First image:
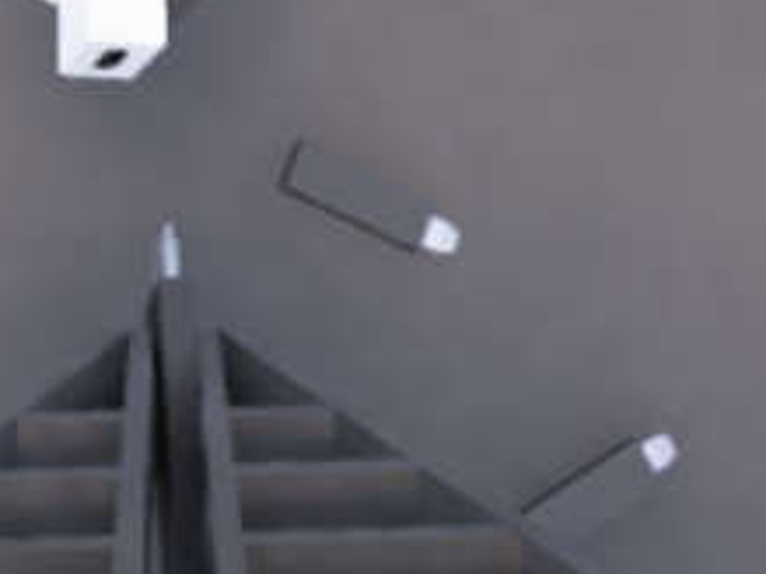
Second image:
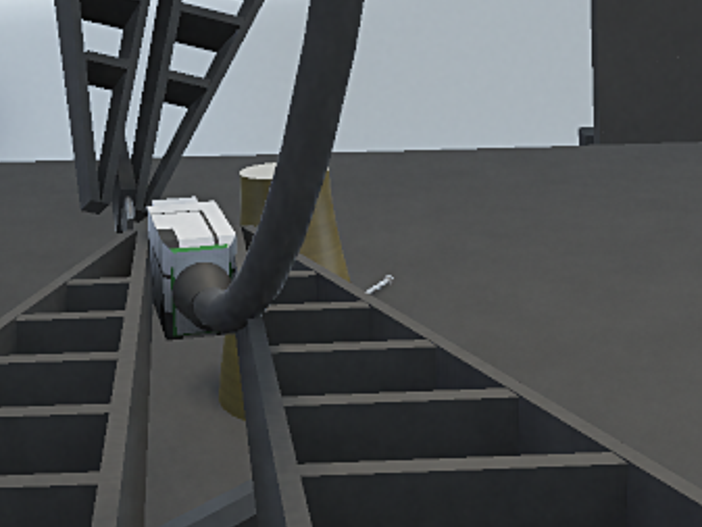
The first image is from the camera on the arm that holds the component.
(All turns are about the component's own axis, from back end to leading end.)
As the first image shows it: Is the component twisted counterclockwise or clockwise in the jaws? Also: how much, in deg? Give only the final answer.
Clockwise, 10°
